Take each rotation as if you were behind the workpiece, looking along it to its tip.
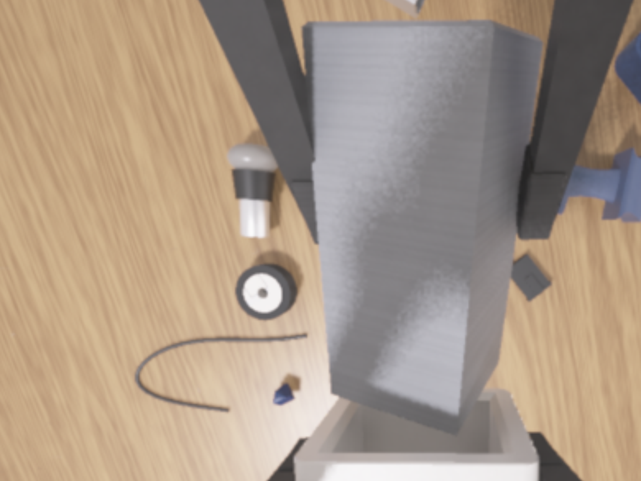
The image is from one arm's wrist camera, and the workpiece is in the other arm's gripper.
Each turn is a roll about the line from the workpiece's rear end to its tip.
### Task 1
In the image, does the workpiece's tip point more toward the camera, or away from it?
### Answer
away
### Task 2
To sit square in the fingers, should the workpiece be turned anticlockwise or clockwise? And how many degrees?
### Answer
22 deg anticlockwise
